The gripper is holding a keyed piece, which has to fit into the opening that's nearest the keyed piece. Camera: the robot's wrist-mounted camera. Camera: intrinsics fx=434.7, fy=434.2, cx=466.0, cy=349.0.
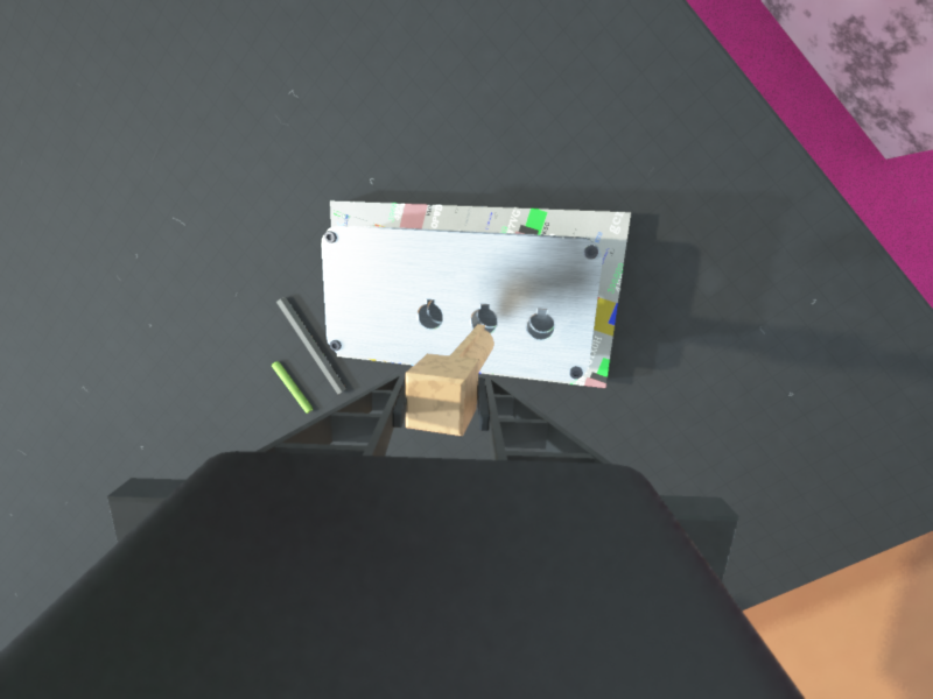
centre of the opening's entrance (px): (483,321)
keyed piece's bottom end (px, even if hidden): (480,342)
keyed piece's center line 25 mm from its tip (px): (467,359)
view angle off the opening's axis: 17°
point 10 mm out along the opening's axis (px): (479,326)
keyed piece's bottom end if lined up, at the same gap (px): (468,338)
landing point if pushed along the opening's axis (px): (494,325)
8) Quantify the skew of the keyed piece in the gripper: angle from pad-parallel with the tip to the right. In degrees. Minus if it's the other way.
13
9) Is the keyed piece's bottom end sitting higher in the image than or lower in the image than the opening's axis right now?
lower
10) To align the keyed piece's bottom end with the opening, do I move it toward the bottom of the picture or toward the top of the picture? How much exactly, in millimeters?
up, 1 mm
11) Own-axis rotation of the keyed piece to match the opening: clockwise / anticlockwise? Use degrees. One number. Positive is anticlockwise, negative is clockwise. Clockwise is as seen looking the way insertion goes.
0
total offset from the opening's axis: 5 mm
